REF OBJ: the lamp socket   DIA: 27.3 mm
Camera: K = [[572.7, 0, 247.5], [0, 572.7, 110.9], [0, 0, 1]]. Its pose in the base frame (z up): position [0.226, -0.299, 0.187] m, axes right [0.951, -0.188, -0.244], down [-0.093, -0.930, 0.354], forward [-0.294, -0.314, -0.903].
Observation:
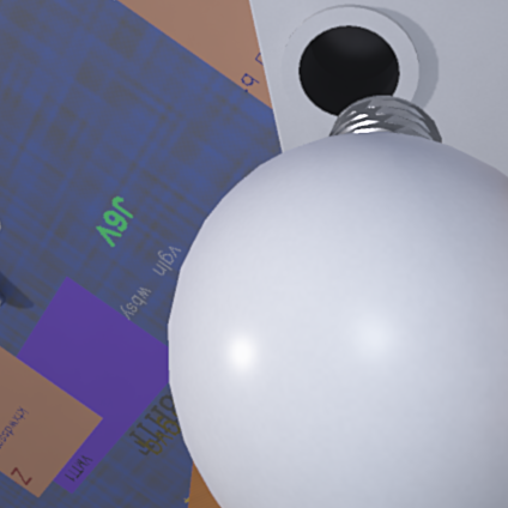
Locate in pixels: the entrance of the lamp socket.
(348, 73)

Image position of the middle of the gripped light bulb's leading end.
(383, 144)

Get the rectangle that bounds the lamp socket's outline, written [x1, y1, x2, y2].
[298, 25, 399, 118]

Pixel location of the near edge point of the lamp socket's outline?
(352, 25)

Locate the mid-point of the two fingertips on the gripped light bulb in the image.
(373, 277)

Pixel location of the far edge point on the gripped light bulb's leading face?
(378, 187)

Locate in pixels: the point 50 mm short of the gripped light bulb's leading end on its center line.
(376, 291)

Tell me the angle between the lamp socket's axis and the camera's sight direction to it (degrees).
23°

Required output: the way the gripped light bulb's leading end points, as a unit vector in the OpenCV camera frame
[0.23, -0.40, 0.89]

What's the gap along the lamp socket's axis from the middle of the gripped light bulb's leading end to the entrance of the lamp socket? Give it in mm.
27.0 mm

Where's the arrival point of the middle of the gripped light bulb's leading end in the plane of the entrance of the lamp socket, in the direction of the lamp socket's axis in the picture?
(385, 95)

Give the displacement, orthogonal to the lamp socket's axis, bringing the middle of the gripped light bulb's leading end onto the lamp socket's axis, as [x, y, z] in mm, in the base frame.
[-9.1, 7.5, 0.8]

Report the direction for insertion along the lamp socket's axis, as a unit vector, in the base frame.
[0.00, 0.10, -0.99]

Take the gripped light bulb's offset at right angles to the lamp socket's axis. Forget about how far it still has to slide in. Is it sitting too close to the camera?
No

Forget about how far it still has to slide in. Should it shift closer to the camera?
Yes

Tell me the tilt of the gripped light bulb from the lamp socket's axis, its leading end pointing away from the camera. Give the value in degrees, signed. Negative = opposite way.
3

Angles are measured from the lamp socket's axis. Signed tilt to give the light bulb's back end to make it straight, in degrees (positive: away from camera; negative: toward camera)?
+3°

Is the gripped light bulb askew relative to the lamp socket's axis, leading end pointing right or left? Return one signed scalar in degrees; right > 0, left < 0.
0

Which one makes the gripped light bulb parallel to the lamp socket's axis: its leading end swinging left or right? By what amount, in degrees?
0°

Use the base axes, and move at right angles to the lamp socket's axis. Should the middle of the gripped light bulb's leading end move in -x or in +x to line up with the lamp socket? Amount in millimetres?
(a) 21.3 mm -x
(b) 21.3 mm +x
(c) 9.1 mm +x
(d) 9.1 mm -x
d
